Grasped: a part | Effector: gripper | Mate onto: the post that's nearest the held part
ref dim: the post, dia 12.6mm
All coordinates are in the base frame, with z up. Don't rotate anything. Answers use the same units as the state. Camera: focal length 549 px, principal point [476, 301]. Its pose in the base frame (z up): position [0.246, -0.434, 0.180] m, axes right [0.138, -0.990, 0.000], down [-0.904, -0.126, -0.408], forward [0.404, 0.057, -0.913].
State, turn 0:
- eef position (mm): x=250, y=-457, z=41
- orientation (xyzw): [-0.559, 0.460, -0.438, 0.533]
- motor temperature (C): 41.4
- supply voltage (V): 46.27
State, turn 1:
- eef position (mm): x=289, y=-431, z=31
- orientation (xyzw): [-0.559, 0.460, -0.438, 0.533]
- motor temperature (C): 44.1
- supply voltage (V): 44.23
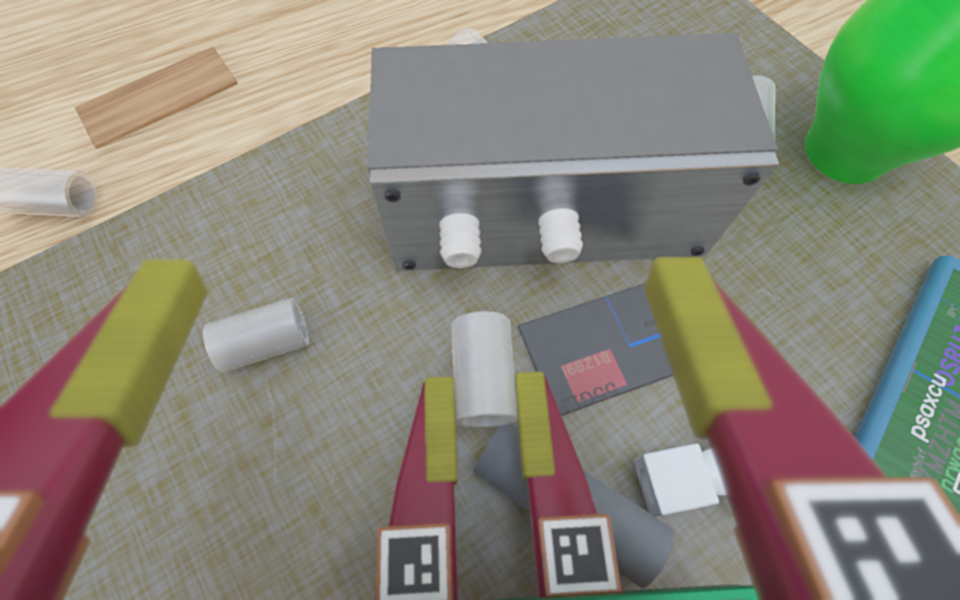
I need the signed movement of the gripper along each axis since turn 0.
x=39, y=26, z=-10
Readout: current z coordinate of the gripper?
31 mm
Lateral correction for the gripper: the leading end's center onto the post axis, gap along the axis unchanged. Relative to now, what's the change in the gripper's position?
x=-1, y=5, z=-1
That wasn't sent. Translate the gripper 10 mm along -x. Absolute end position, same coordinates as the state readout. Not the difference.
x=279, y=-431, z=31
